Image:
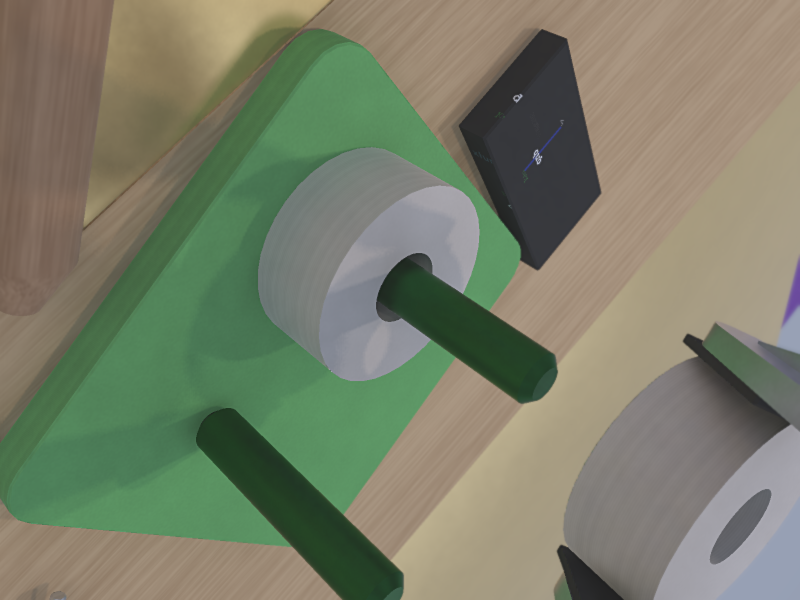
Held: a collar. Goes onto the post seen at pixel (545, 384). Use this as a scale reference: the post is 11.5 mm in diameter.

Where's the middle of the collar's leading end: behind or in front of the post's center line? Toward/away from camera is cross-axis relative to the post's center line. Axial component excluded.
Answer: behind
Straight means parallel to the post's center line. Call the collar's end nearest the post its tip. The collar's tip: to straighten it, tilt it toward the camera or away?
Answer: Toward, by 9°.
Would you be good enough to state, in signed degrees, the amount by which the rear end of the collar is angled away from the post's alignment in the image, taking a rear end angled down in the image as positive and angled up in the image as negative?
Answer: +3°
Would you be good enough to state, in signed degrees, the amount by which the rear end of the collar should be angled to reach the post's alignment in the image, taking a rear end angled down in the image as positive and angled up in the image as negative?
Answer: -3°
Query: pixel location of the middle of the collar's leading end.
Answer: (648, 457)
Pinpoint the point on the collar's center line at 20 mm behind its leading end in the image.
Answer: (737, 524)
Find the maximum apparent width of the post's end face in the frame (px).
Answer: 39 px
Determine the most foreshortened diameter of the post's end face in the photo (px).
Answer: 14 px
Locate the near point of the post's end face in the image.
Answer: (539, 380)
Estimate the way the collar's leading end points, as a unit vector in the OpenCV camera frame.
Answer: [-0.59, -0.47, 0.66]
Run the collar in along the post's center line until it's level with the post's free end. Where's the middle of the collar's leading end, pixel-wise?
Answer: (571, 403)
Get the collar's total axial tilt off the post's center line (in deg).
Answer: 9 degrees
